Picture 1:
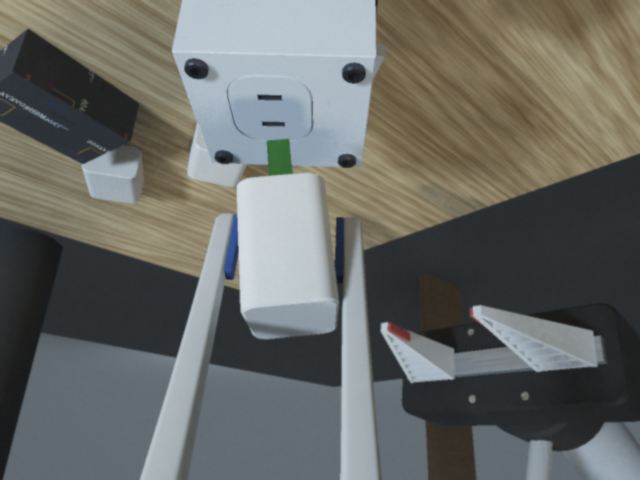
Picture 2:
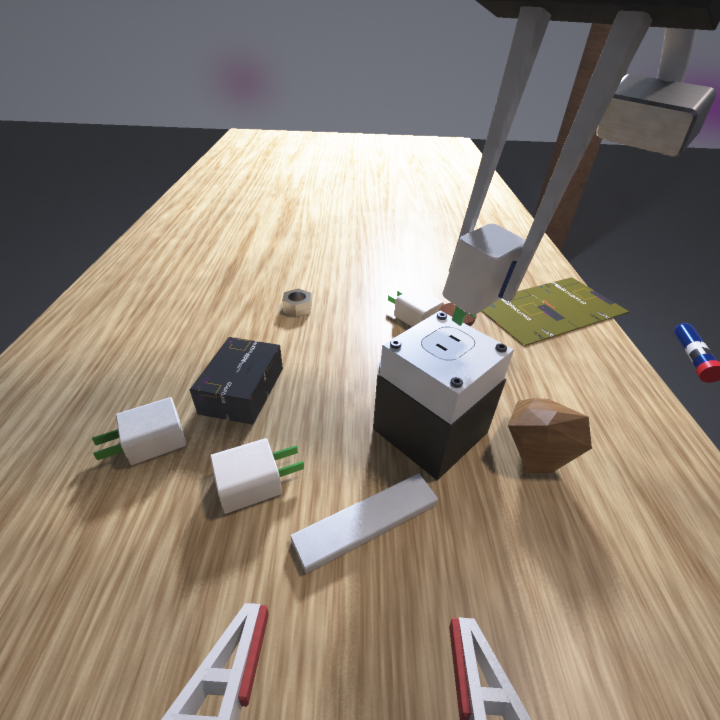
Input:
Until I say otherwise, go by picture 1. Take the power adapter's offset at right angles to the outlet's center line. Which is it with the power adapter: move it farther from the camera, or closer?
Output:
Move it farther from the camera, 4.0 mm.

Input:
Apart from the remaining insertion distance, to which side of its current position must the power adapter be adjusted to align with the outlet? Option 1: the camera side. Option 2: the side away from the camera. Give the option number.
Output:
2

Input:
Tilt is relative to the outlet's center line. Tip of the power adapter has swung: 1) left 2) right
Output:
1

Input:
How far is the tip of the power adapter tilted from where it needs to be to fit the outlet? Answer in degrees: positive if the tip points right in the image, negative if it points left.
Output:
-7.6°

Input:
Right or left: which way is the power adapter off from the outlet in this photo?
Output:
It's off to the right.

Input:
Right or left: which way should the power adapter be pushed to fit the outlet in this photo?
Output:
It should be pushed to the left.

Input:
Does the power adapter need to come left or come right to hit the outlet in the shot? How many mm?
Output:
Left, 3.5 mm
